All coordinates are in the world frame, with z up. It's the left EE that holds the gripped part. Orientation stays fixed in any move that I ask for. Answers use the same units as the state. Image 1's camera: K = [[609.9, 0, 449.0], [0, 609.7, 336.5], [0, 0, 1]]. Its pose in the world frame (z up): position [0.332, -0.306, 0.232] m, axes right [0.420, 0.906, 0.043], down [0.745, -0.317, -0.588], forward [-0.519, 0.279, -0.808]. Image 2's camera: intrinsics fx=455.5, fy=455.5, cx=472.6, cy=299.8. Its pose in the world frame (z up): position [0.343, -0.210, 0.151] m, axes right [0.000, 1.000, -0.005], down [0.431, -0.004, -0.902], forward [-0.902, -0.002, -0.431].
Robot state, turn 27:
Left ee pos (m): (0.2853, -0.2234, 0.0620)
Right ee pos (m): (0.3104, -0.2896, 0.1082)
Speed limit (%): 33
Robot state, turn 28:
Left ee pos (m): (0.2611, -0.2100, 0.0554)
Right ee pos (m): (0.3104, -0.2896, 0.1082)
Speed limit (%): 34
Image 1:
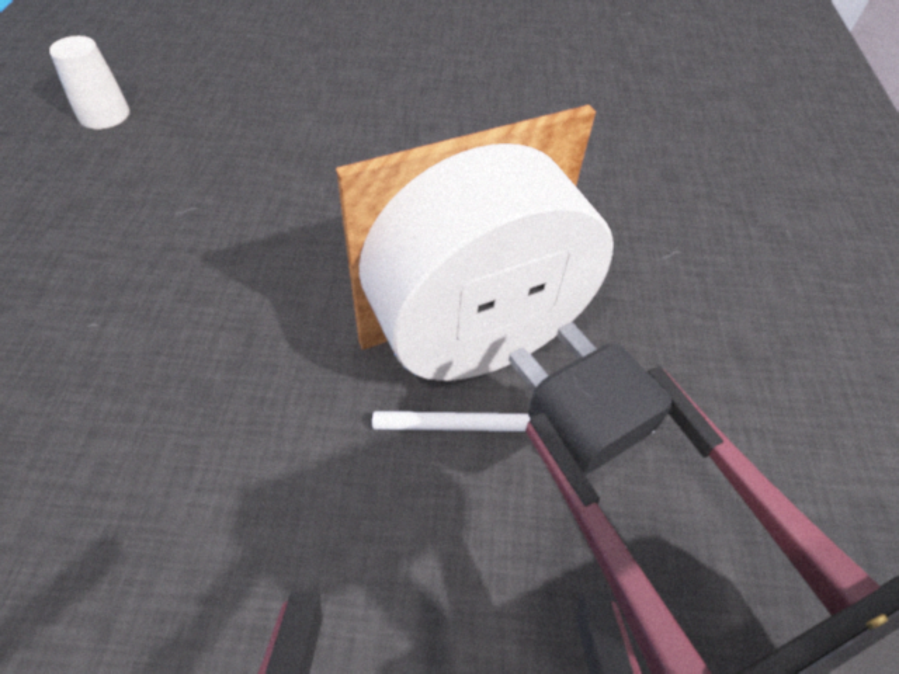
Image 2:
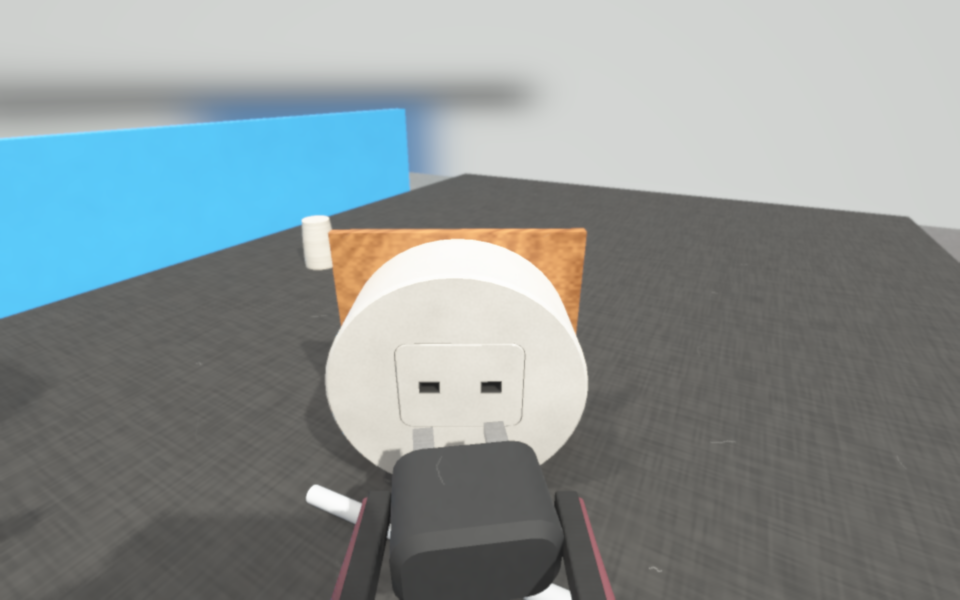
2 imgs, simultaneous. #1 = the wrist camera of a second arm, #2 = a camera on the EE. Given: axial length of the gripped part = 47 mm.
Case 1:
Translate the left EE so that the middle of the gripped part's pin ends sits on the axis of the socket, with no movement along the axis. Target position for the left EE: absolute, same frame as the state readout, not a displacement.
(0.2611, -0.2099, 0.0555)
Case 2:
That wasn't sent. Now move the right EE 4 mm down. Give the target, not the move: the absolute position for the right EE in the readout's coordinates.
(0.3104, -0.2896, 0.1042)
